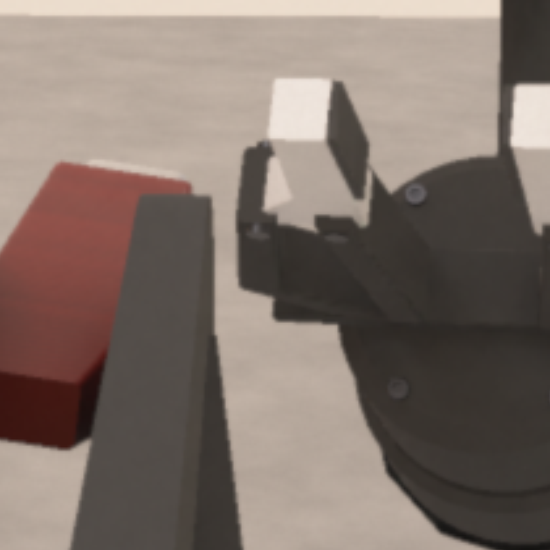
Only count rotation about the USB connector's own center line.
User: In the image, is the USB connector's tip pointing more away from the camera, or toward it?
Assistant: away
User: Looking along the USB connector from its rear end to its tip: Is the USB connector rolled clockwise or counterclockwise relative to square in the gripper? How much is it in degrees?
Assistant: 7° clockwise
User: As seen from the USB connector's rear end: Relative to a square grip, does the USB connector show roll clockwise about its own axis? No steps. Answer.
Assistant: yes
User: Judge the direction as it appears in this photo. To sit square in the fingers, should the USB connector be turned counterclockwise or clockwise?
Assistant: counterclockwise
